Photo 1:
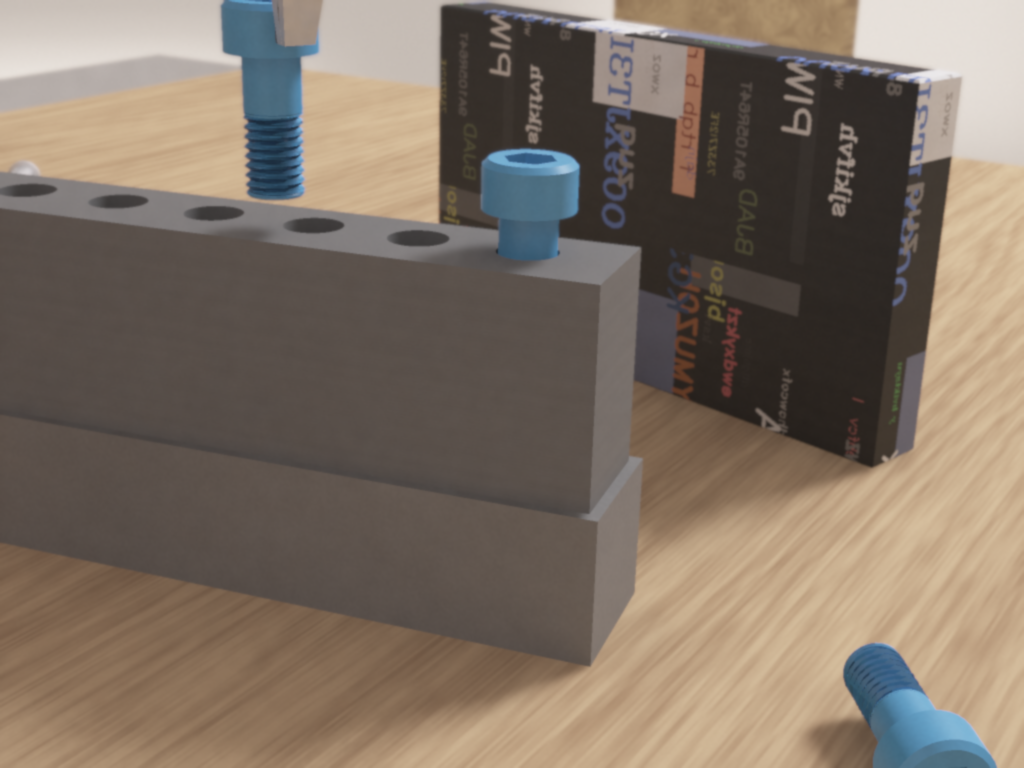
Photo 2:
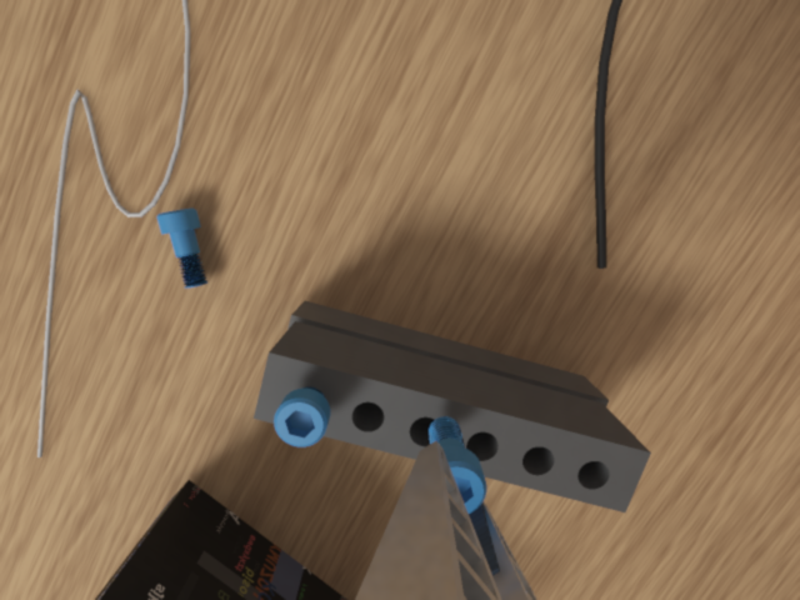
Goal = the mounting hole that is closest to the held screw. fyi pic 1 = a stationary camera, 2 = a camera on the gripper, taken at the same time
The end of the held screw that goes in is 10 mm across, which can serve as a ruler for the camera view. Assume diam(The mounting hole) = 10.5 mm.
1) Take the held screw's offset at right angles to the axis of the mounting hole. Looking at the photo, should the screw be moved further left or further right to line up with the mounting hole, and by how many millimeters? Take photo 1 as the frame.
Further right, 6 mm
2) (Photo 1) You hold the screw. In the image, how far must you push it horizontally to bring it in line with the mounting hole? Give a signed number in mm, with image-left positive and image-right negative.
-6 mm
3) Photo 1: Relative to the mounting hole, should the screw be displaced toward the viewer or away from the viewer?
Away from the viewer
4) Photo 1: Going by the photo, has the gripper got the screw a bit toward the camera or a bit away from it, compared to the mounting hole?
A bit toward the camera, 2 mm.
